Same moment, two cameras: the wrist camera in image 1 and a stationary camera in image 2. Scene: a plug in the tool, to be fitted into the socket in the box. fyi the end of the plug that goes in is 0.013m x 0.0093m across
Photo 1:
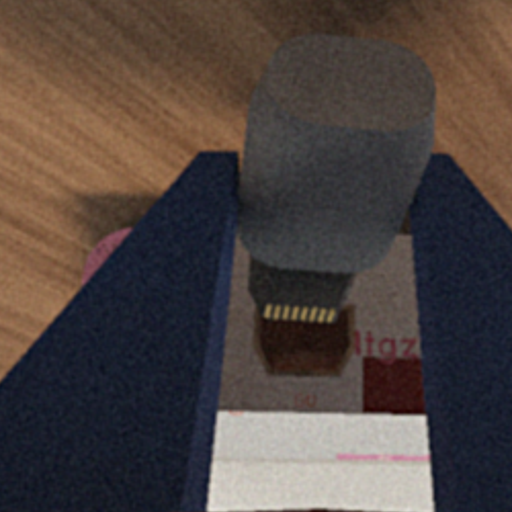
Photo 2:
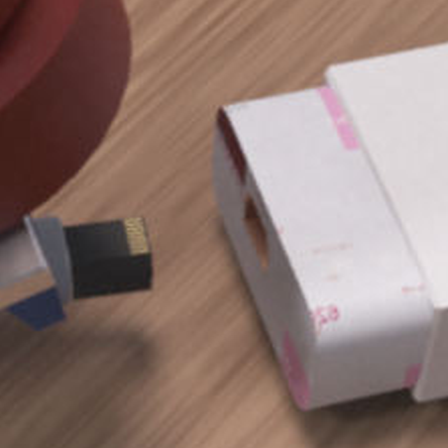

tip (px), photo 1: (298, 287)
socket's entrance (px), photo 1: (304, 339)
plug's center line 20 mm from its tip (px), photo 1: (319, 206)
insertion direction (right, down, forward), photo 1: [-0.04, 0.56, 0.83]
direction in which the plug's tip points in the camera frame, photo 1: [-0.14, 0.56, 0.81]
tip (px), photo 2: (147, 249)
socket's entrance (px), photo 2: (256, 230)
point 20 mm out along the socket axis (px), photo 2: (159, 250)
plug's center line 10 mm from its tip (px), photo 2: (96, 255)
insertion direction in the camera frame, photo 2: [0.96, -0.20, 0.17]
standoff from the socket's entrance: 23.1 mm
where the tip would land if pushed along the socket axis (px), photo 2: (259, 225)
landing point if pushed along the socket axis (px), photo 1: (296, 356)
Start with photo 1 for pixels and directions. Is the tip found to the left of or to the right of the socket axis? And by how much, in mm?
left, 1.1 mm
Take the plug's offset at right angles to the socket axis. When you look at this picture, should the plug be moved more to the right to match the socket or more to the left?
right
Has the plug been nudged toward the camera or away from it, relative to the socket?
Toward it
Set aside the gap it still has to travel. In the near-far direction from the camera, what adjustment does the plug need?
Move it farther from the camera.
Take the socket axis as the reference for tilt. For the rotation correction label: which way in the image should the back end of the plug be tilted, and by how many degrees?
Left, 6°
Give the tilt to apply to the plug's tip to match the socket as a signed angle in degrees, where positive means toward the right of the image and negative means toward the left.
+6°
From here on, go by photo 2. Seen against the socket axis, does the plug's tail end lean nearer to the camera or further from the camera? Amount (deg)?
further, 4°
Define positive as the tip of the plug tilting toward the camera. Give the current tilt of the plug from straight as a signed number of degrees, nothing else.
4
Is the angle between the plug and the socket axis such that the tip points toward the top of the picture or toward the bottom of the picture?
down
